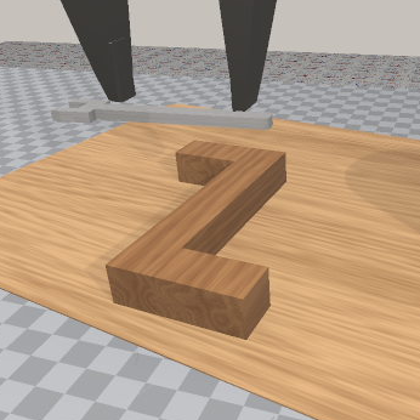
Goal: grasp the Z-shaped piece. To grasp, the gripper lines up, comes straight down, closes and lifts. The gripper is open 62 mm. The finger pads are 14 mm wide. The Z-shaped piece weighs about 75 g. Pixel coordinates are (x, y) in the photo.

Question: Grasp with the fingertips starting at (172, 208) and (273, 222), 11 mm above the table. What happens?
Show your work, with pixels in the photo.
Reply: Way in: clear.
The fingers overlap it by 10 mm from their tips.
Width at the pads: 24 mm
Once gripped, the pads press on it head-on.
Weight: about 75 g
Center of mass: (213, 215), 0 mm horizontally from the middle of where it's gripped
The pads can hold that.
Answer: It's held firmly, and lifts cleanly.
